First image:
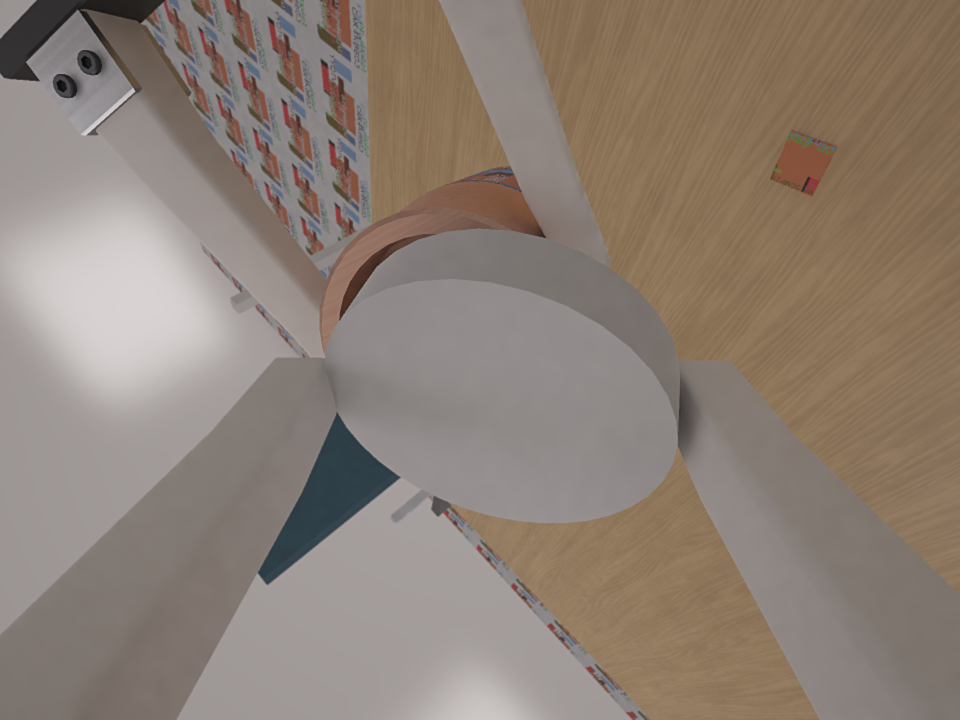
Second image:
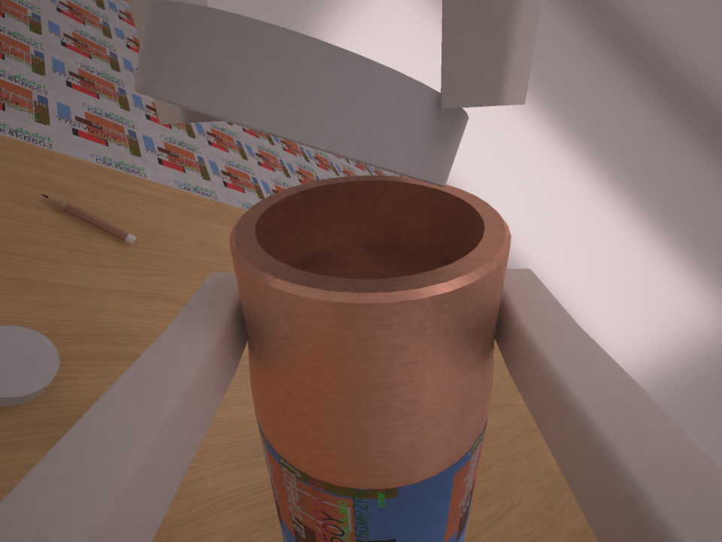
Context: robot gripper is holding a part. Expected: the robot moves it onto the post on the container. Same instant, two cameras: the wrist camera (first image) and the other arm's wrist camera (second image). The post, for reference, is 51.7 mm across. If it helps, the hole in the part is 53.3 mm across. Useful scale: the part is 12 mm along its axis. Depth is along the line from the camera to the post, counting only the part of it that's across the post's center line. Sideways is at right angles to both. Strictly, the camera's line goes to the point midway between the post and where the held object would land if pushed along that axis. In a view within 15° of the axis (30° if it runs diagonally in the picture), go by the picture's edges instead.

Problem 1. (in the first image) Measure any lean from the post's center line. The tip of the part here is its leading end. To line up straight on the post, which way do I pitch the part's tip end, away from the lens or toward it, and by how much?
Away from the lens, 24.0°
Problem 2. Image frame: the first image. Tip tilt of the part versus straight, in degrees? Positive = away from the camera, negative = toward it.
-24.0°
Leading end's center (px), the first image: (507, 370)
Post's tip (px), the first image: (440, 341)
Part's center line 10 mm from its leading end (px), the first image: (493, 413)
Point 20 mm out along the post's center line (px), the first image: (413, 381)
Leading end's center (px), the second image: (301, 142)
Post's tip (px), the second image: (369, 218)
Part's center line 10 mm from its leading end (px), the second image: (314, 87)
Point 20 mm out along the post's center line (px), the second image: (367, 107)
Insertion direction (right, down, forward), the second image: [0.02, 0.85, 0.52]
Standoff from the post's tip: 12.5 mm
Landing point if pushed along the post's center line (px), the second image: (306, 203)
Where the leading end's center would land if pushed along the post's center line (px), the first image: (515, 346)
